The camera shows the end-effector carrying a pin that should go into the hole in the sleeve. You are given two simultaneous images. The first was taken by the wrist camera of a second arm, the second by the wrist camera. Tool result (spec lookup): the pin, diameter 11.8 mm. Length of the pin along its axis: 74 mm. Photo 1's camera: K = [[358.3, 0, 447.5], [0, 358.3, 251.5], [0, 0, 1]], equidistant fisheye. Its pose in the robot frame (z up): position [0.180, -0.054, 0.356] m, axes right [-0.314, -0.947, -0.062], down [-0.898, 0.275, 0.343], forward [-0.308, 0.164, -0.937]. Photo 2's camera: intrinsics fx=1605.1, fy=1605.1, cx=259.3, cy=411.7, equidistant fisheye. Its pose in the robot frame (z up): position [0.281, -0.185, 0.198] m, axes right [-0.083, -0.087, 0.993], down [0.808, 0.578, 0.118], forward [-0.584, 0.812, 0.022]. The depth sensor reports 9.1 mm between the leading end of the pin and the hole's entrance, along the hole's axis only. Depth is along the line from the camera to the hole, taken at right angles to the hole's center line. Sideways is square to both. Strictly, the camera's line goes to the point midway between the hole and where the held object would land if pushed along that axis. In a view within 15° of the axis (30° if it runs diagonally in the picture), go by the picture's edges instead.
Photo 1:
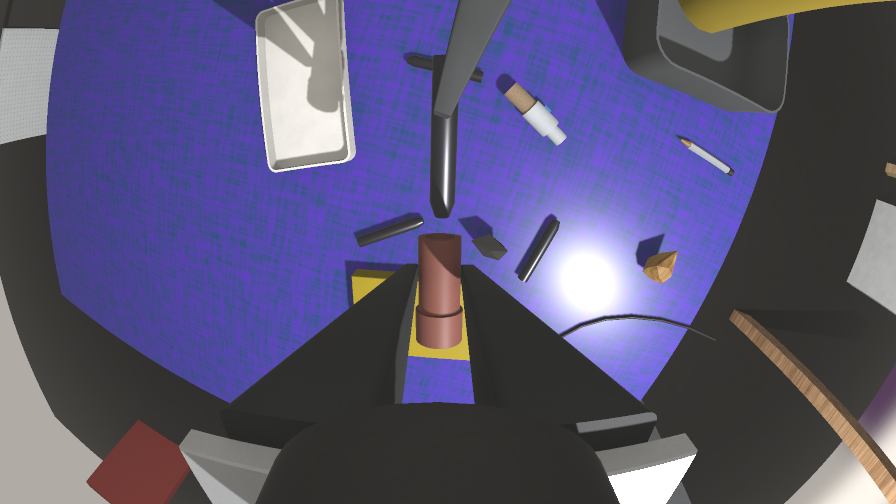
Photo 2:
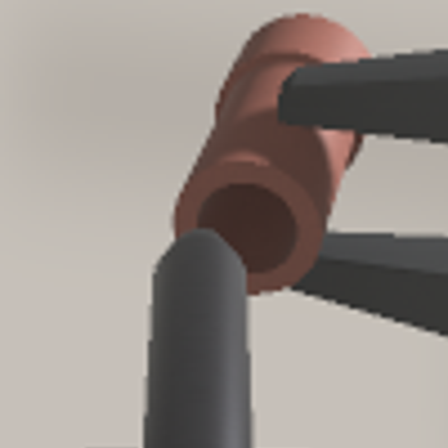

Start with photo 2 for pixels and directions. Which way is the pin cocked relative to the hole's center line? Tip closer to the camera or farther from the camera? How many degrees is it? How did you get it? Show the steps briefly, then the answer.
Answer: Tip at (200, 252)
30 mm back along its center line: (198, 379)
If it were straight, that would be at (145, 378)
The difference has a component of 15.7 px closer to the camera
At about 7.15 px/mm, that's 15.7 / 7.15 = 2.2 mm
Its back end leans asin(2.2 / 30) = 4° that way, so its tip points farther from the camera
=> farther, 4°
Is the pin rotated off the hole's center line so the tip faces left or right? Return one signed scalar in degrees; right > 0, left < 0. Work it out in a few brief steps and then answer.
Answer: Tip at (200, 252)
30 mm back along its center line: (198, 379)
If it were straight, that would be at (145, 378)
The difference has a component of 49.6 px right
At about 8.81 px/mm, that's 49.6 / 8.81 = 5.6 mm
Its back end leans asin(5.6 / 30) = 11° that way, so its tip points left
=> -11
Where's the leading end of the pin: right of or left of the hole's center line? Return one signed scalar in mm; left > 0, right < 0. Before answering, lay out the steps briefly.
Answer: Tip at (200, 252), hole at (246, 229)
Gap along the axis ≈ 9.1 mm
Pushed straight in, it lands at (214, 220)
Its miss has a component of 33.1 px left
Scale that way ≈ 7.47 px/mm
Offset = 33.1 / 7.47 = 4.4 mm
=> 4.4
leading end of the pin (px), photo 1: (441, 216)
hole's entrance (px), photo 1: (439, 236)
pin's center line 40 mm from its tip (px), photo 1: (444, 131)
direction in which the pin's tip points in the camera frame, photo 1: [-0.03, 0.91, 0.41]
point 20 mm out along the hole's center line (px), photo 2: (216, 304)
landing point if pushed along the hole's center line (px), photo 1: (441, 235)
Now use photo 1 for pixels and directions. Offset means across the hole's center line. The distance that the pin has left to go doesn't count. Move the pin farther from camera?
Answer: No
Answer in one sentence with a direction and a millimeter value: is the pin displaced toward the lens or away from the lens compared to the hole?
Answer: It is displaced 4.4 mm away from the lens.
